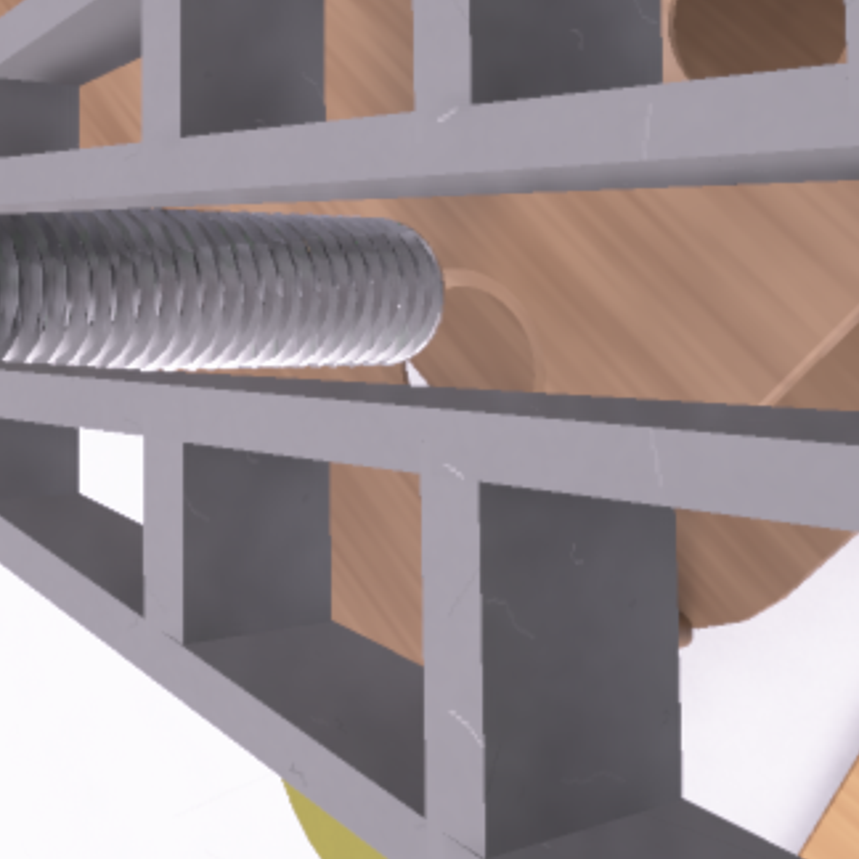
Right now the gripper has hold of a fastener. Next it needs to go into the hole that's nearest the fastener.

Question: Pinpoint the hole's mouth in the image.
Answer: (459, 365)

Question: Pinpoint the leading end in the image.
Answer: (386, 291)

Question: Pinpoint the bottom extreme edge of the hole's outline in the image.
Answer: (468, 445)

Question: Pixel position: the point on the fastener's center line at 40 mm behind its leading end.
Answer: (111, 288)

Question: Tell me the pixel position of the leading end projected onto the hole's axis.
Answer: (387, 372)

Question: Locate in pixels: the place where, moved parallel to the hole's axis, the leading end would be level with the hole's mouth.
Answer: (459, 287)

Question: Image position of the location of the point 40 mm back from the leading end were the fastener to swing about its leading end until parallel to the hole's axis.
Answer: (102, 306)

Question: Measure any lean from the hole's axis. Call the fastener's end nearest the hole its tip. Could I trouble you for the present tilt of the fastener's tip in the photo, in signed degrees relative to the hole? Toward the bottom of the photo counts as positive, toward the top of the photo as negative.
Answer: +2.3°

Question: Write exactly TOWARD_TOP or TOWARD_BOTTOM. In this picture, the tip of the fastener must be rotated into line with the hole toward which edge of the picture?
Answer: TOWARD_TOP

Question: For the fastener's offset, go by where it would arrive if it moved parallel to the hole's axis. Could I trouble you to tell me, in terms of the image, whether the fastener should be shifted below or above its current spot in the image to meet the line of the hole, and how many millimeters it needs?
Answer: Below, 8.6 mm

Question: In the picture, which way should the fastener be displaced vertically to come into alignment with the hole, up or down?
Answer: Down
